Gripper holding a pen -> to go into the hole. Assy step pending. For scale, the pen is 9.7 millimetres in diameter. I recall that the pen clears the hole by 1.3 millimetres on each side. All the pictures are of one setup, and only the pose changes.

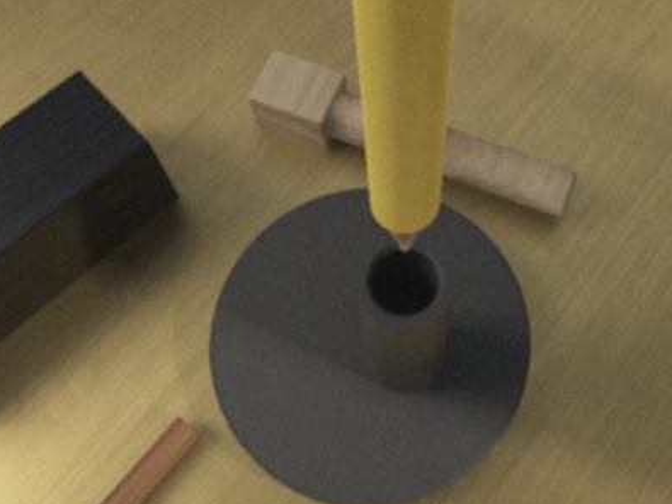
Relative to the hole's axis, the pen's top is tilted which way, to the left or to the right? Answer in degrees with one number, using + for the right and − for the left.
0.0

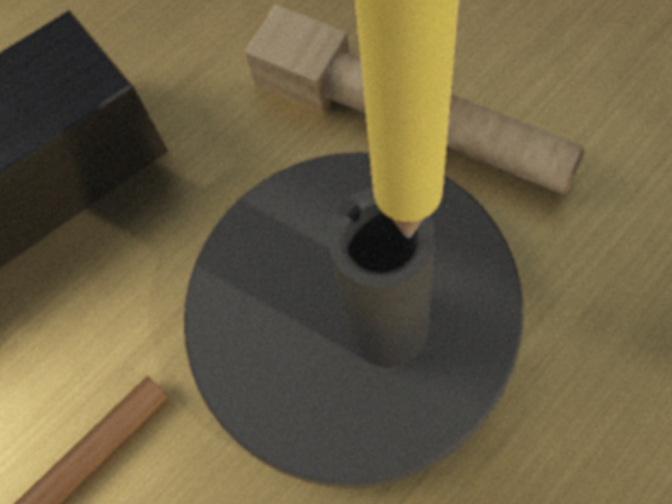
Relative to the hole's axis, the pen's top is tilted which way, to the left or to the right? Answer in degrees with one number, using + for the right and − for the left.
-0.1
